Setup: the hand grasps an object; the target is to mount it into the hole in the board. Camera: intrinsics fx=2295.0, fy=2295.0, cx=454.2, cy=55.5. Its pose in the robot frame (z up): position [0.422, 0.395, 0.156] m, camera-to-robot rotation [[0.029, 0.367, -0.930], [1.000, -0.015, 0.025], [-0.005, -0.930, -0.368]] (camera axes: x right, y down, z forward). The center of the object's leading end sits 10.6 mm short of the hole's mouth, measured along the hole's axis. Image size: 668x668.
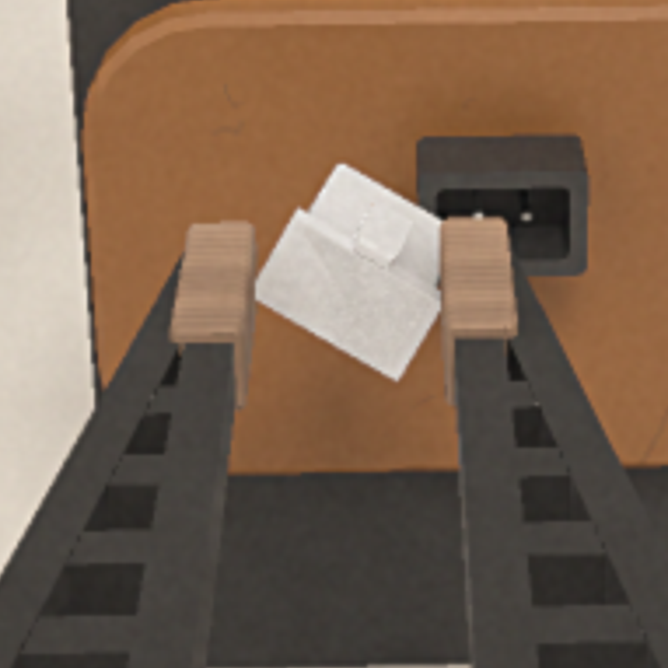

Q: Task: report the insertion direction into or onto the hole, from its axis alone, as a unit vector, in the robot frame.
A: [-1.00, 0.00, 0.00]
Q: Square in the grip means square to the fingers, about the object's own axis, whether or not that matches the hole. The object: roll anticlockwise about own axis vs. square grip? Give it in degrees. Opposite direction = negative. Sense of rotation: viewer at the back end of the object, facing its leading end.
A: -30
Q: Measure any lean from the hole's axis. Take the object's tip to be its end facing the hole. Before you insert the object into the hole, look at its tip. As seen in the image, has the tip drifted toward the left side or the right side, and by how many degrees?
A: The right side, 8 degrees
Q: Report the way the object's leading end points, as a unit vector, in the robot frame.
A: [-0.98, 0.15, -0.14]
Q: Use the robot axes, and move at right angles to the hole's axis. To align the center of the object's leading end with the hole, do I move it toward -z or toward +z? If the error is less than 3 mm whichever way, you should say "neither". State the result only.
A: -z
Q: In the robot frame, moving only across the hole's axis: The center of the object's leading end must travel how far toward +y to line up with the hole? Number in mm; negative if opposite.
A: +10.5
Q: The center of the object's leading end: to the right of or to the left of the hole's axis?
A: left
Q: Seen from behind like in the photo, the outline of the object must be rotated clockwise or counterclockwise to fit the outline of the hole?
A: counterclockwise
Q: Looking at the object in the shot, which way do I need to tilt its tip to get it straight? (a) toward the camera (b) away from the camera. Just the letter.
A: a
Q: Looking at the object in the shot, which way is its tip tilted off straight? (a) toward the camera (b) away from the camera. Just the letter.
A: b
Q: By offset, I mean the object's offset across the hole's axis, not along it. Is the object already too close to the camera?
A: Yes
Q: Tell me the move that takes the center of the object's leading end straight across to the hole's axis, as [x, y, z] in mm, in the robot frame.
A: [0.0, 10.5, -4.9]
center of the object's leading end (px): [380, 229]
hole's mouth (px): [503, 224]
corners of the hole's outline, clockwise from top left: [435, 189], [570, 187], [569, 259], [436, 261]
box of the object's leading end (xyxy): [301, 160, 461, 297]
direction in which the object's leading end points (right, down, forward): [0.12, -0.23, 0.96]
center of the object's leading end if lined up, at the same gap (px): [509, 280]
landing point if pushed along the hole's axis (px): [380, 175]
